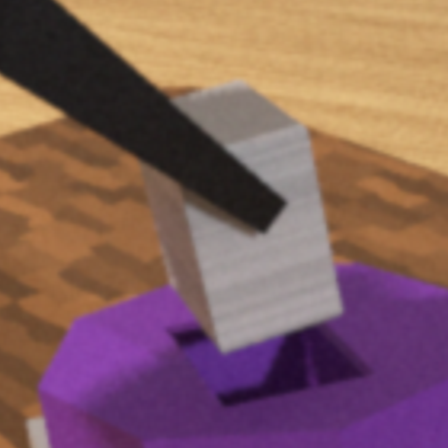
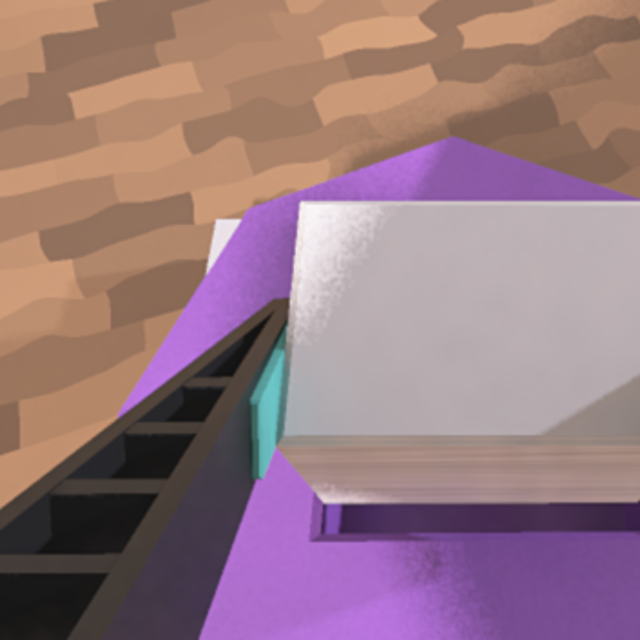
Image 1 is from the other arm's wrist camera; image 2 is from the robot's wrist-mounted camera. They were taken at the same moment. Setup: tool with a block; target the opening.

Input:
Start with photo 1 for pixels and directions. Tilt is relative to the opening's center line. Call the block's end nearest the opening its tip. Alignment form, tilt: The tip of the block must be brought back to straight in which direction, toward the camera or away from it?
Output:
The tip must be brought back 3.1° toward the camera.
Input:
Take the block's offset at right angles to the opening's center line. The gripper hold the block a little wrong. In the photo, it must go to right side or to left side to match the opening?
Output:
Right side
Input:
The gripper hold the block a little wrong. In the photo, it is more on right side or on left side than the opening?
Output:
Left side
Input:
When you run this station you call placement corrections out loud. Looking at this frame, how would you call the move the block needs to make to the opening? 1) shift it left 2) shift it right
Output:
2
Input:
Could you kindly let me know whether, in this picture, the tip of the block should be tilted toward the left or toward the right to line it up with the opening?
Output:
The tip should be tilted toward the left.
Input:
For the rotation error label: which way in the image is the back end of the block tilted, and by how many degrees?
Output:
Left, 6.2°
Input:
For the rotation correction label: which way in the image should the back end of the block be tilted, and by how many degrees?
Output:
Right, 6.2°
